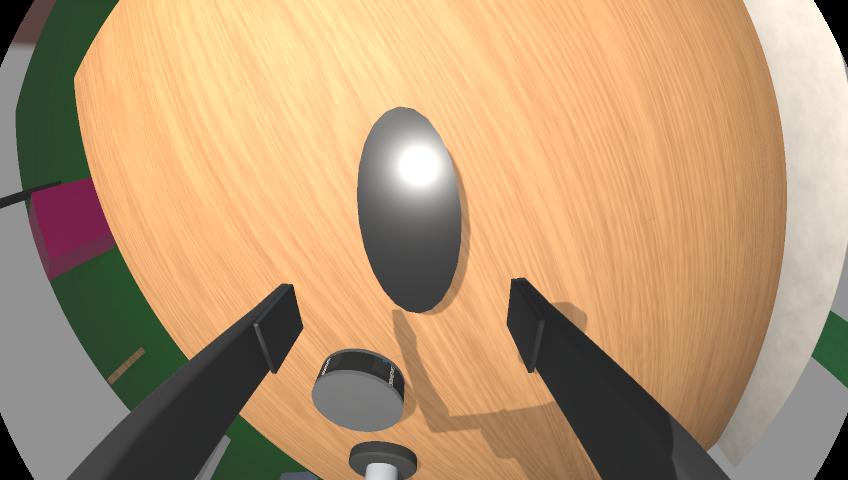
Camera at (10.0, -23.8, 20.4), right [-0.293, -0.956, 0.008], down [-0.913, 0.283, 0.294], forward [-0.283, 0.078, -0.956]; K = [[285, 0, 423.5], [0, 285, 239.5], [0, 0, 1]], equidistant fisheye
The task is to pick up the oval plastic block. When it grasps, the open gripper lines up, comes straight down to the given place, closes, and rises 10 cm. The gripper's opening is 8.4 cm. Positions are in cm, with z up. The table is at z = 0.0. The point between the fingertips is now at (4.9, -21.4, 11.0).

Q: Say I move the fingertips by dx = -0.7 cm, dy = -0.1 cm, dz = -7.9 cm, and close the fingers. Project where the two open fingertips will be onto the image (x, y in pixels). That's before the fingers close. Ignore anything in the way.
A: (349, 255) and (477, 250)

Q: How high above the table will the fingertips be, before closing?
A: 3.1 cm

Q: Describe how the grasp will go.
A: The fingers miss it, and close on air.
